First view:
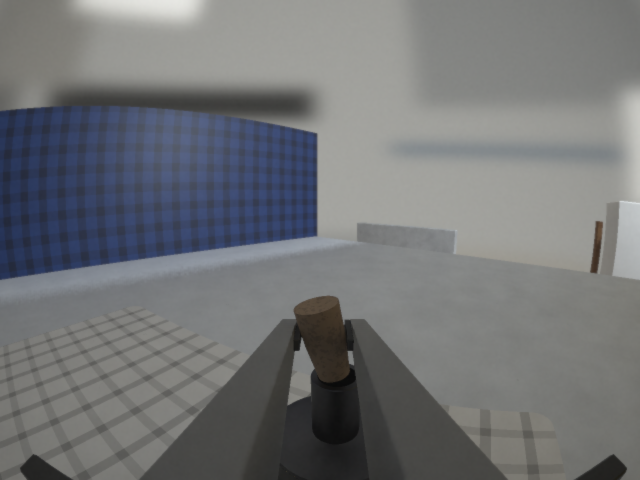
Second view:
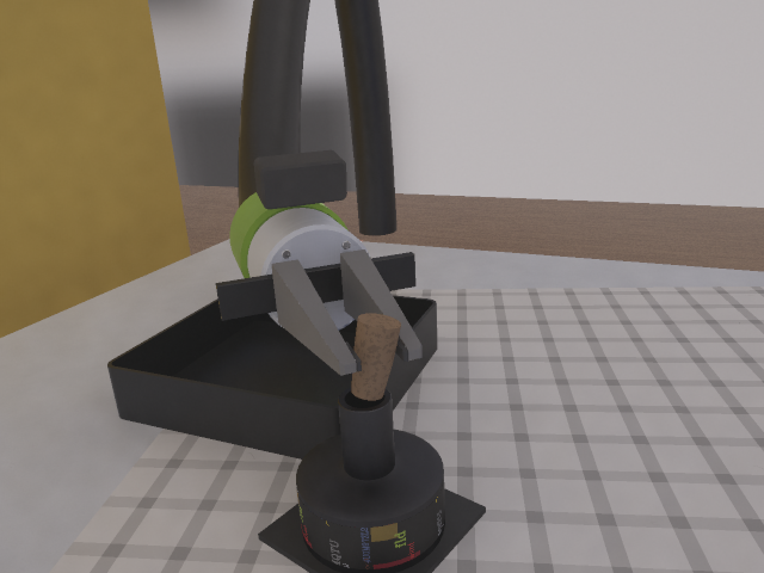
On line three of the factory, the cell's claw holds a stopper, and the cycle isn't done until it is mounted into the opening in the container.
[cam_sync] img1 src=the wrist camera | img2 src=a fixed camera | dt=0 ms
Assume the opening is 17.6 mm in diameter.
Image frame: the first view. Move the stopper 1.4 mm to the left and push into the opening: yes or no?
No. That move goes the wrong way. Swing the stopper's tail end 13 deg to the right, pivoting on its tip. Move the stopper 1.4 mm to the right. Then slide it straight in.
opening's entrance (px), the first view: [337, 375]
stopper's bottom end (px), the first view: [333, 372]
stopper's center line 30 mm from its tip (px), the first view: [317, 312]
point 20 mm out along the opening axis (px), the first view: [338, 336]
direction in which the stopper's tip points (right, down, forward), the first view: [0.23, 0.96, 0.15]
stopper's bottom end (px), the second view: [367, 392]
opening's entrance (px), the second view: [364, 397]
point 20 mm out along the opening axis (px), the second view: [361, 356]
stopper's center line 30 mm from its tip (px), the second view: [378, 328]
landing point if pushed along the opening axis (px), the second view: [367, 396]
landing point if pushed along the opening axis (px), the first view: [333, 375]
